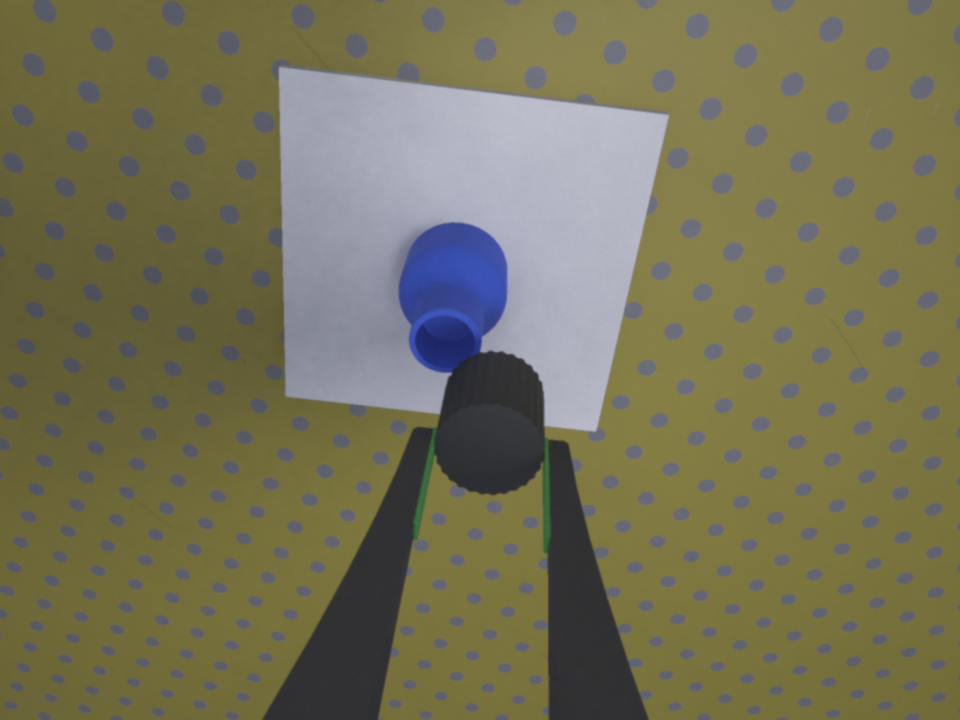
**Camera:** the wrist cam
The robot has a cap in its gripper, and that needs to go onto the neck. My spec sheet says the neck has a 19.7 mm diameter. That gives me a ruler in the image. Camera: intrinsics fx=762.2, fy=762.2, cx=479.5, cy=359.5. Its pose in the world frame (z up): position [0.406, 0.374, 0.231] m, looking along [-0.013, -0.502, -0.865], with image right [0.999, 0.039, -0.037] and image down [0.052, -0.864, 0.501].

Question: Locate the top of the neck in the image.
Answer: (445, 342)
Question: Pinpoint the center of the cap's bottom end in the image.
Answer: (494, 394)
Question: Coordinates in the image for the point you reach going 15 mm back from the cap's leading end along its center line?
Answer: (491, 425)
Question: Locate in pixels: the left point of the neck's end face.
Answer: (408, 338)
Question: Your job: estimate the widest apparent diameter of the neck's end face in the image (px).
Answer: 73
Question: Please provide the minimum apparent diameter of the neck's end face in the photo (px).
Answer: 64
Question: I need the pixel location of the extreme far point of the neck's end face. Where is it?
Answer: (442, 373)
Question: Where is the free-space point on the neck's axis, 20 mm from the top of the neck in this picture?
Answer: (438, 381)
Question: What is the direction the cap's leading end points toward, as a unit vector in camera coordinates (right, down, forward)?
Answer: [0.07, -0.47, 0.88]
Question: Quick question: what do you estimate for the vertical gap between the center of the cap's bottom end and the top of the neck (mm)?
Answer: 10.2
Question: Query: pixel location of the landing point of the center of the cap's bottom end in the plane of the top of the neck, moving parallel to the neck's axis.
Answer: (495, 374)
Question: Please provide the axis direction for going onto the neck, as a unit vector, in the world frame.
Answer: [0.00, 0.00, -1.00]
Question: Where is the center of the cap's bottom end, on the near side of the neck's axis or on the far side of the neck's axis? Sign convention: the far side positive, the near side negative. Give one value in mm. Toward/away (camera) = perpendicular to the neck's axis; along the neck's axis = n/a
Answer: +8.5
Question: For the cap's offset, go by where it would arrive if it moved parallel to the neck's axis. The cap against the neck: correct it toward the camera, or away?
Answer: toward the camera
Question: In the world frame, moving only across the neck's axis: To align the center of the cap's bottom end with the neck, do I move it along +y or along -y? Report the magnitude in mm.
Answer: 9.2 mm +y
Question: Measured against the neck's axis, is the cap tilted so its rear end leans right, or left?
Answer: left
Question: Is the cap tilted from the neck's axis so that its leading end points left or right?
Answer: right
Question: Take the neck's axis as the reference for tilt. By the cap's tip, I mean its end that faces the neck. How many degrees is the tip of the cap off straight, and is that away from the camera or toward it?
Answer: 1.6°, away from the camera
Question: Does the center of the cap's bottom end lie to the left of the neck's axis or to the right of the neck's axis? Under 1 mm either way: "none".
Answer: right
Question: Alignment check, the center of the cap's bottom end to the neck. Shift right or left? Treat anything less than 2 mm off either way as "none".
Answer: left
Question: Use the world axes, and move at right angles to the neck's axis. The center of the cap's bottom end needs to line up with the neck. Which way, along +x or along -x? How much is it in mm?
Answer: 13.9 mm -x
